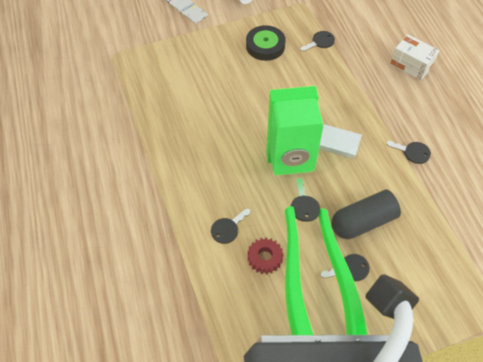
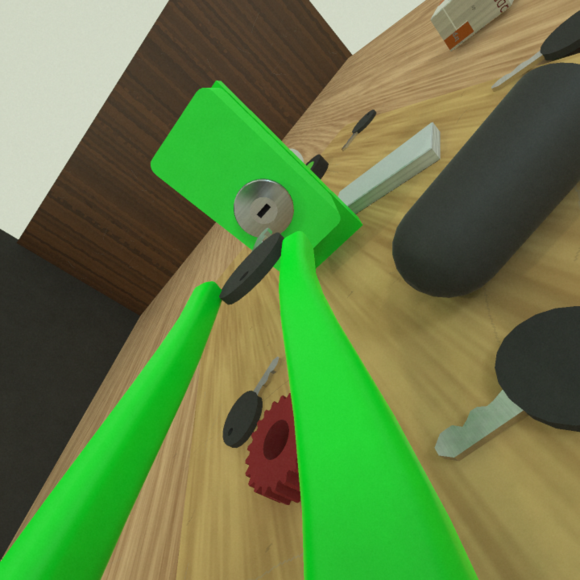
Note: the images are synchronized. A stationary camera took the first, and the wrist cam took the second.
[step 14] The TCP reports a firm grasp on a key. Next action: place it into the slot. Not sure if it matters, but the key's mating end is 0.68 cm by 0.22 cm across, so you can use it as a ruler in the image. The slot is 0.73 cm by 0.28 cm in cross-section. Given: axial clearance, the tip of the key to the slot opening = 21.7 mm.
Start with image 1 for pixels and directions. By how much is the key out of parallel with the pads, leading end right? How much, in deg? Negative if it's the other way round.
1

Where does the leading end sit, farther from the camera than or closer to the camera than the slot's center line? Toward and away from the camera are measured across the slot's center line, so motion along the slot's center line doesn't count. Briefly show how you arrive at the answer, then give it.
Image 1: leading end at [299, 178], slot at [295, 158]
Image 2: leading end at [265, 232], slot at [263, 210]
Let g be the gap along the axis, d the offset away from image 1's camera, and s the offset to the right in image 1
s ≈ -0.6 mm
In image 1 it looks 19.6 mm out along the axis: 0.84 g + 0.54 d = 19.6
In image 2 it looks 2.1 mm across the axis (right is positive): 0.93 d + 0.37 s = 2.1
Solving: g = 21.7 mm, d = 2.5 mm
Answer: farther

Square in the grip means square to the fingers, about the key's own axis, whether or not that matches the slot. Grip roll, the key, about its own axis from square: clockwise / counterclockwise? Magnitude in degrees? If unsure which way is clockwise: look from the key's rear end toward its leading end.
counterclockwise, 14°

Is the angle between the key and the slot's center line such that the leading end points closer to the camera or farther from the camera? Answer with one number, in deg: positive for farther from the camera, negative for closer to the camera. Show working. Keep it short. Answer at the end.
If it were straight, the key would be seen about 59° from end-on
It's seen about 54° from end-on
Its rear end leans 59 - 54 = 5° closer to the camera, so its leading end points farther from the camera
Answer: 5

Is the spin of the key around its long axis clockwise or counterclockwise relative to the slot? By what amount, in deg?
clockwise, 3°

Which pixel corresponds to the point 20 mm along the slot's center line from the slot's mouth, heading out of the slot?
[299, 175]

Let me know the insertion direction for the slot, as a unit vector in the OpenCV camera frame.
[-0.12, -0.84, 0.52]

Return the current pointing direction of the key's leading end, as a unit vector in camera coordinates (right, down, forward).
[-0.11, -0.79, 0.60]

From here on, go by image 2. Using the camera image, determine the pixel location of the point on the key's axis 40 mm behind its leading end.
[249, 274]

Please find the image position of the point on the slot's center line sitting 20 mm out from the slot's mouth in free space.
[261, 226]

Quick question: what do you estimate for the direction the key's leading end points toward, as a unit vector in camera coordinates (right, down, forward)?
[0.06, -0.48, 0.87]

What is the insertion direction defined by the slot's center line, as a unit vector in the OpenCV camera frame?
[-0.02, -0.53, 0.85]

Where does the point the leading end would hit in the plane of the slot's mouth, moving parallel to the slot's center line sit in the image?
[267, 214]

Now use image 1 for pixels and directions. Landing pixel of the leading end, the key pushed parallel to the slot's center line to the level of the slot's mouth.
[295, 159]

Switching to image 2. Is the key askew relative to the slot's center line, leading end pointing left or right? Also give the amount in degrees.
right, 5°

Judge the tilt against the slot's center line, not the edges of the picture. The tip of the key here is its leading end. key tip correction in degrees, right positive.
-5
